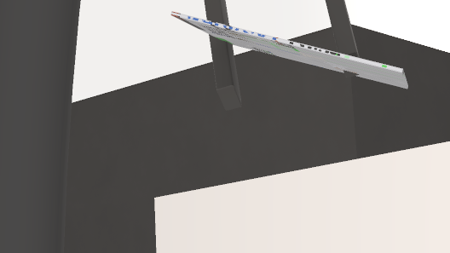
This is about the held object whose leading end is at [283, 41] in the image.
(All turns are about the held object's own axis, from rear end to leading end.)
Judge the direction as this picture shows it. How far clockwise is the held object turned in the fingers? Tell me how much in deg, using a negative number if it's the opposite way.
30
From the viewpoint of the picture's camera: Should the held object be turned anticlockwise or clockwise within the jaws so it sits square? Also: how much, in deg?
30 degrees anticlockwise
